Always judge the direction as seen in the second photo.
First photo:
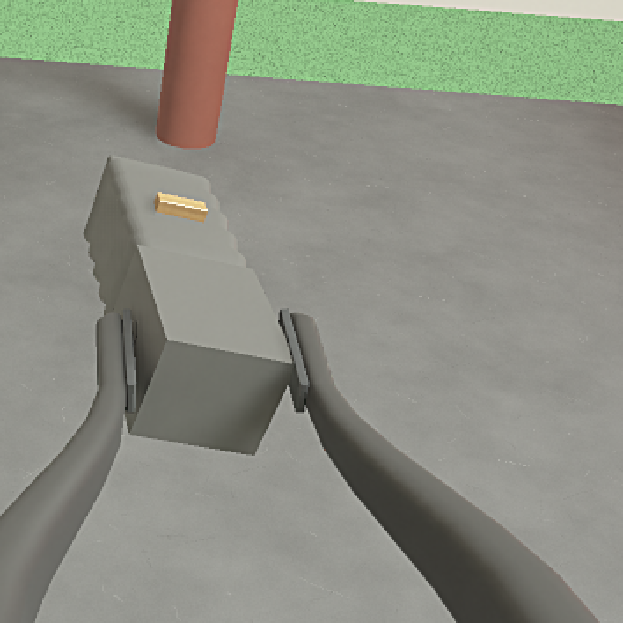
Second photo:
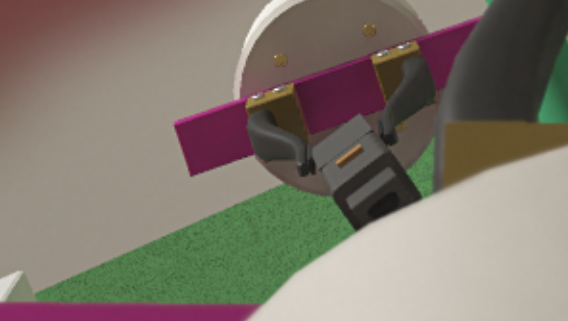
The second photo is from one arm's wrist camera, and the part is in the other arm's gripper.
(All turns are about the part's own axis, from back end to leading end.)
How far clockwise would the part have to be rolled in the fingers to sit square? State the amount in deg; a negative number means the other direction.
+17
